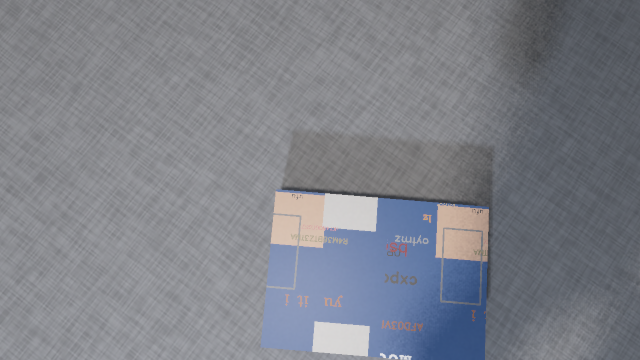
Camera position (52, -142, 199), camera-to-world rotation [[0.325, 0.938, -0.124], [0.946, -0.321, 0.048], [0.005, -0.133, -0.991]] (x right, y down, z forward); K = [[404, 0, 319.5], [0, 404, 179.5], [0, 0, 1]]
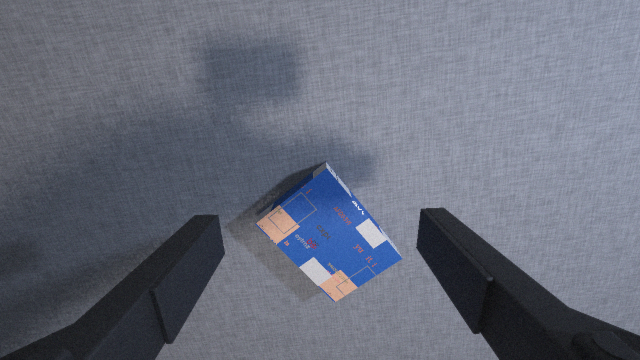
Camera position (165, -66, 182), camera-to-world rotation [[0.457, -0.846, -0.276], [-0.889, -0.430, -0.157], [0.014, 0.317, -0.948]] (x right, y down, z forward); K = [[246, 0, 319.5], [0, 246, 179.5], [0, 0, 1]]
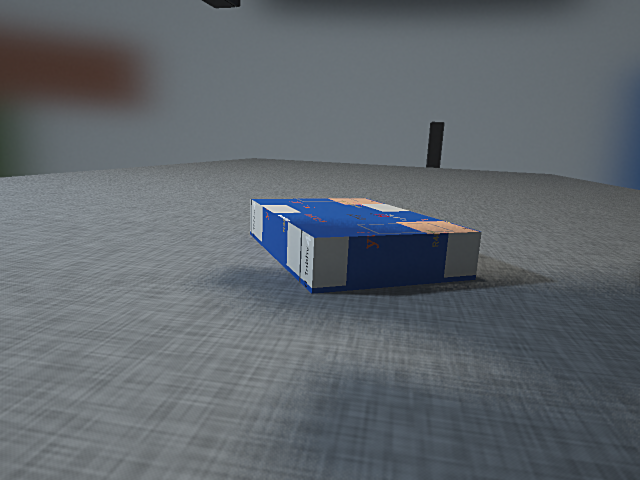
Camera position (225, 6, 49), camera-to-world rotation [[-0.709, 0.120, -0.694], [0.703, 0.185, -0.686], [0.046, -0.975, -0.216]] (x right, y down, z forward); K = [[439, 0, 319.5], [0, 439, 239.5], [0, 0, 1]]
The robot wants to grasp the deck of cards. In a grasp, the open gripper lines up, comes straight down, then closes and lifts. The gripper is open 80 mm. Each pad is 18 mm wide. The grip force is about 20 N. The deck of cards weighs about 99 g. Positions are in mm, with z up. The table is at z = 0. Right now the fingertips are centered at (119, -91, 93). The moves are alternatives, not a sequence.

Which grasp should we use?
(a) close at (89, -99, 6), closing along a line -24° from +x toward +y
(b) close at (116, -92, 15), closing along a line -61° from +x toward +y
(a)
